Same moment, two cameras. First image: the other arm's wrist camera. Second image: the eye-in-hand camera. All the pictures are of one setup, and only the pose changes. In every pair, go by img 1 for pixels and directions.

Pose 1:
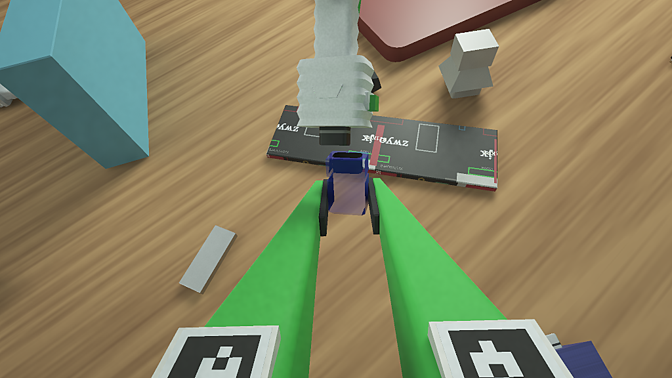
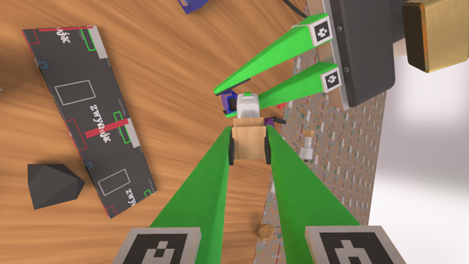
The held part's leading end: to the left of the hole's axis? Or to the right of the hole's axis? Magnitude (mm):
Left, 4.5 mm
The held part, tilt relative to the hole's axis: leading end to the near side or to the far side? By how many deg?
Near side, 16.4 degrees
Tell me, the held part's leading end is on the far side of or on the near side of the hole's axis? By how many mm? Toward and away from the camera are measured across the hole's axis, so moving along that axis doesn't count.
Near side, 9.3 mm
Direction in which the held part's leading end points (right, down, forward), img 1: [-0.02, 0.99, 0.15]
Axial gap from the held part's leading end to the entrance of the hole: 6.8 mm

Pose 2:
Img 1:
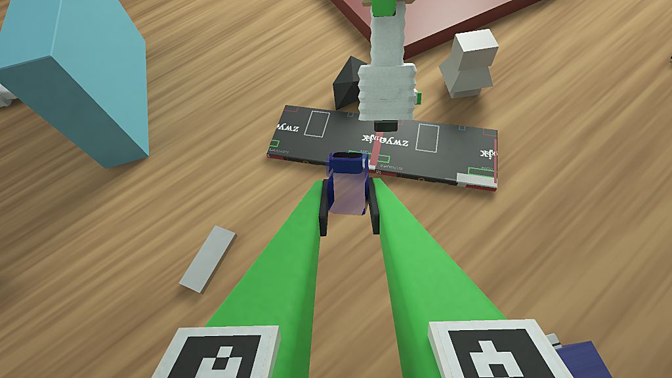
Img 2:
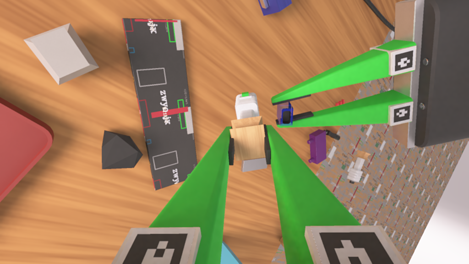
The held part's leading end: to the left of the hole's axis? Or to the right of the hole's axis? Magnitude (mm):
Right, 15.8 mm
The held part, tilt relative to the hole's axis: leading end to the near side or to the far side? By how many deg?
0.0 degrees
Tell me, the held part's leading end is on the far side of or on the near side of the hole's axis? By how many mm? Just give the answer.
Far side, 28.7 mm
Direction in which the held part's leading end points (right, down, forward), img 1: [0.05, 0.90, 0.42]
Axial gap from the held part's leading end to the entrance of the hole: 1.9 mm

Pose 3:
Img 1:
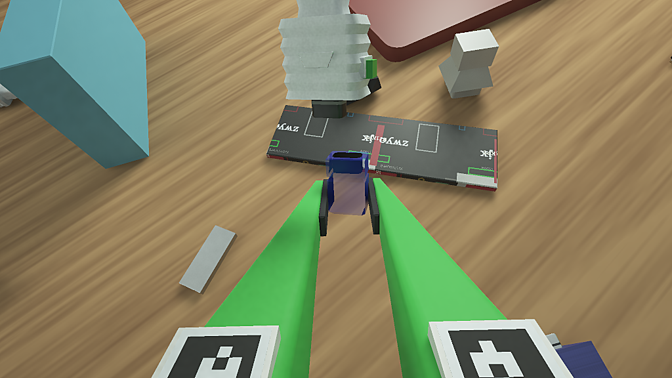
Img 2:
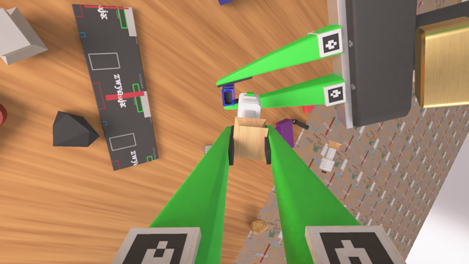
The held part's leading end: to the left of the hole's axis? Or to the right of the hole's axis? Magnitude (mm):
Left, 5.5 mm
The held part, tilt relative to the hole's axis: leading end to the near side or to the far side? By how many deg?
0.0 degrees
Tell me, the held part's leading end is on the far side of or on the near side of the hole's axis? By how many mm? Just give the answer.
Near side, 15.9 mm
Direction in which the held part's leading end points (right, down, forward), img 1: [0.05, 0.90, 0.42]
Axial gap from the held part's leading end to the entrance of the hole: 18.2 mm

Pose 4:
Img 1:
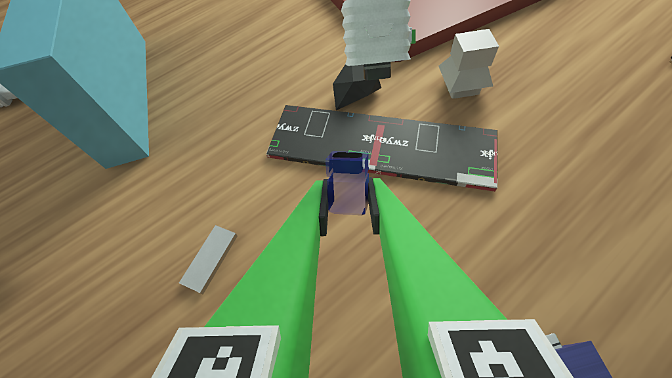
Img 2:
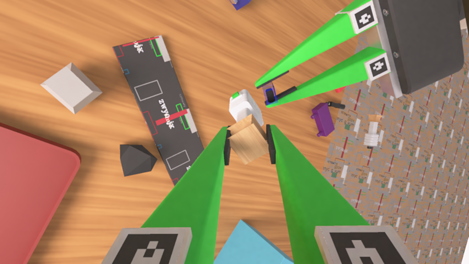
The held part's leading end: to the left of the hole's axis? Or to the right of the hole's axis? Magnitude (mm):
Right, 12.0 mm
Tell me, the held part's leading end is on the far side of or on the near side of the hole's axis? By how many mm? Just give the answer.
Far side, 18.8 mm
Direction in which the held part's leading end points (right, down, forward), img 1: [0.10, 0.90, 0.42]
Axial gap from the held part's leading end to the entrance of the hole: 25.1 mm
